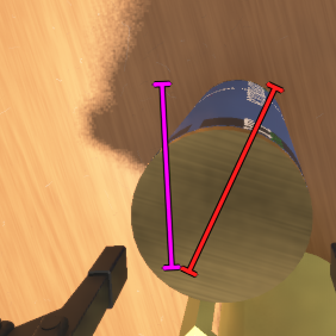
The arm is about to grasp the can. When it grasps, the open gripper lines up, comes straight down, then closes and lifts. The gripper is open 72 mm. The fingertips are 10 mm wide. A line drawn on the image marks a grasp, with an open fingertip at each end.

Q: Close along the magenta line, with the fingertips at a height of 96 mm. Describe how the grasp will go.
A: It slips out as the fingers close.
